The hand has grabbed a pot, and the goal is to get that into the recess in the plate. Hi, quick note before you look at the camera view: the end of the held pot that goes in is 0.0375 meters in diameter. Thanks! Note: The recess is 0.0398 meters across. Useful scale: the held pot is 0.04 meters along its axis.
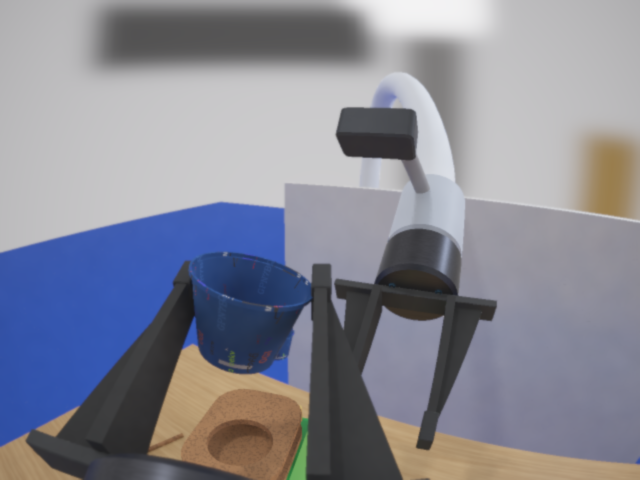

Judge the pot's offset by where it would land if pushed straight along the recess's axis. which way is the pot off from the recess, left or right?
right
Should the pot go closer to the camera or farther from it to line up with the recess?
Farther
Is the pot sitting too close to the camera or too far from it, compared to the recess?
Too close
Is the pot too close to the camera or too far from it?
Too close
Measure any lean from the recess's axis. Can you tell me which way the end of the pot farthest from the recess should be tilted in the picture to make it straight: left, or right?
Left
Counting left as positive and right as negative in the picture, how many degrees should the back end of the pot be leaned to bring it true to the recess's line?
14°
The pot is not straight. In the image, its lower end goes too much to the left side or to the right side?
left
